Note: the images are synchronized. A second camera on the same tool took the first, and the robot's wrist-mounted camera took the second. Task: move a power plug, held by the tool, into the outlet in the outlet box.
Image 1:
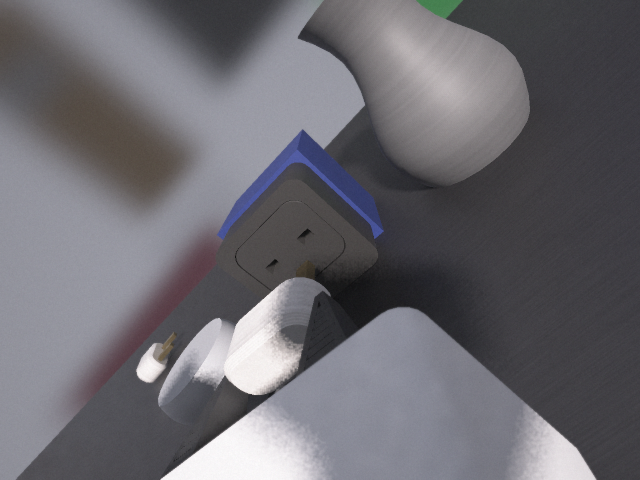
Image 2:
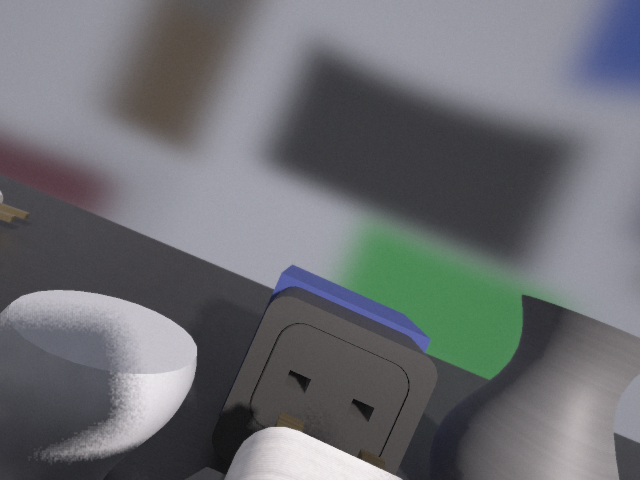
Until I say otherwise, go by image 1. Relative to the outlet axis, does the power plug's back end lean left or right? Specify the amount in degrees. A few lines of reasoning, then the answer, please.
Leading end at [287, 283]
30 mm back along its center line: [279, 336]
If it were straight, that would be at [278, 334]
The difference has a component of 1.3 px right
At about 3.02 px/mm, that's 1.3 / 3.02 = 0.4 mm
Its back end leans asin(0.4 / 30) = 1° that way, so its leading end points left
So: right, 1°

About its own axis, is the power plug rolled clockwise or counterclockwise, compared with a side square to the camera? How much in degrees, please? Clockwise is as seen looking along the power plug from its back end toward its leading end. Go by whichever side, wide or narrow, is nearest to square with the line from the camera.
clockwise, 35°

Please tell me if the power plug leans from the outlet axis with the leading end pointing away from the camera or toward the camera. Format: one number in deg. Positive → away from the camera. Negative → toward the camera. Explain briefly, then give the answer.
Leading end at [287, 283]
30 mm back along its center line: [279, 336]
If it were straight, that would be at [278, 334]
The difference has a component of 2.0 px away from the camera
At about 2.3 px/mm, that's 2.0 / 2.3 = 0.9 mm
Its back end leans asin(0.9 / 30) = 2° that way, so its leading end points toward the camera
So: -2

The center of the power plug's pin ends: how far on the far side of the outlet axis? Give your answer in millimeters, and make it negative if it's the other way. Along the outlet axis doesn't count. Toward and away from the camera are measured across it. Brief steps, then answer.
Image 1: leading end at [287, 283], outlet at [289, 252]
Image 2: leading end at [329, 441], outlet at [329, 396]
Let g be the gap along the axis, d the offset away from image 1's camera, and s the offset to the right in image 1
s ≈ 1.2 mm
In image 1 it looks 12.5 mm out along the axis: 0.5 g + 0.87 d - 0.01 s = 12.5
In image 2 it looks -0.3 mm across the axis (right is positive): -0.99 d + 0.14 s = -0.3
Solving: g = 24.2 mm, d = 0.5 mm
So: 0.5

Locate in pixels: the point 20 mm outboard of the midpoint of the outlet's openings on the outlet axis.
[285, 276]

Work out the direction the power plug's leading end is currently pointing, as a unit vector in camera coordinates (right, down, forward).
[0.01, -0.49, 0.87]

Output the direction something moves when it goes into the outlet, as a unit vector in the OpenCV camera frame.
[0.02, -0.46, 0.89]

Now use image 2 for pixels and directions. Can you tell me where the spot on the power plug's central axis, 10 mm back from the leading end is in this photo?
[328, 465]

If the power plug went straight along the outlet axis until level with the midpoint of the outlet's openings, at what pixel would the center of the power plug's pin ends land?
[328, 399]

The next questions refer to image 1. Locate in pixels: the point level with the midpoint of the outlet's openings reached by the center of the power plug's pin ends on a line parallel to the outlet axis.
[291, 253]

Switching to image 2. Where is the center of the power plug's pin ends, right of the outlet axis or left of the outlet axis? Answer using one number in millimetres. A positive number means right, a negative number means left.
-0.3
